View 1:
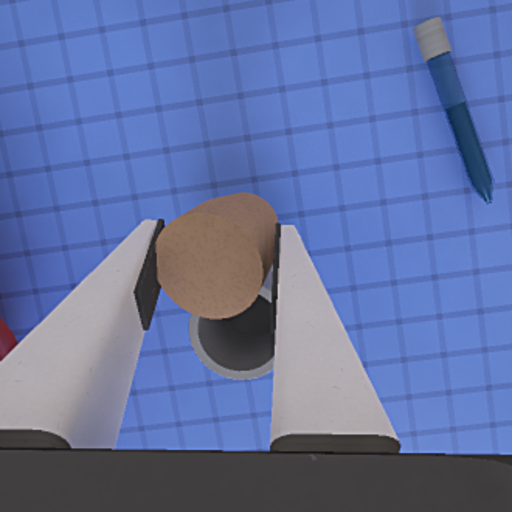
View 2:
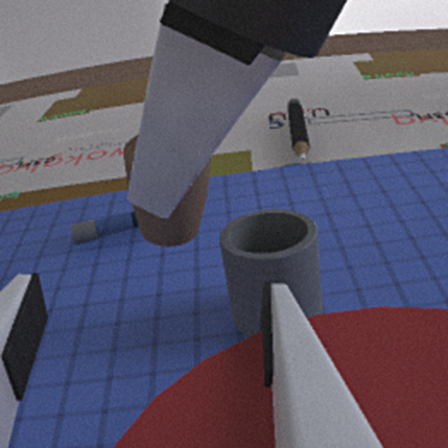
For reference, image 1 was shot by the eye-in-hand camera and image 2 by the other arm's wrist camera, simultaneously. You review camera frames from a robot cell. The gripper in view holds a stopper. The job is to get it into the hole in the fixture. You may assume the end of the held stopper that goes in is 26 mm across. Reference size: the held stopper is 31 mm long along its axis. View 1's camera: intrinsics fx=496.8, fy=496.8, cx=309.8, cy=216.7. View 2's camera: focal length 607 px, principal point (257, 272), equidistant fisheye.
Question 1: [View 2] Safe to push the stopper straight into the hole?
No. Swing the stopper's tail end 9° left and 10° farther from the camera, pivoting on its leading end. Move the stopper 32.4 mm right and 9.6 mm closer to the camera. Then guide it straight in.
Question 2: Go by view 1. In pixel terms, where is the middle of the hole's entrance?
(239, 330)
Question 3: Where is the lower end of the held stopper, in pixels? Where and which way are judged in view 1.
(246, 225)
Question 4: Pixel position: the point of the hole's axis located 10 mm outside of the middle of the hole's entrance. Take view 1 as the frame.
(233, 342)
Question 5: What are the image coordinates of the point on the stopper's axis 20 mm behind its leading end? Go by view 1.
(223, 250)
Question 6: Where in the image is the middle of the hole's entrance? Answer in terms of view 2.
(268, 231)
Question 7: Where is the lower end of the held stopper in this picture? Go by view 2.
(169, 228)
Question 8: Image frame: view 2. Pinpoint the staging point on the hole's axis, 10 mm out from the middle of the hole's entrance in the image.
(264, 205)
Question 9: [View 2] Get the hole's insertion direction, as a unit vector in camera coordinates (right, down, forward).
[0.11, 0.83, 0.55]
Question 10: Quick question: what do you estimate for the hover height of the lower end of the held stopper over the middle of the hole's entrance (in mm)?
2.4
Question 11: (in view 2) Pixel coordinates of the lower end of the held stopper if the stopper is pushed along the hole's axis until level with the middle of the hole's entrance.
(171, 234)
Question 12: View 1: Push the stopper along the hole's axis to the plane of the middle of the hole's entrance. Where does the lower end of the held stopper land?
(247, 223)
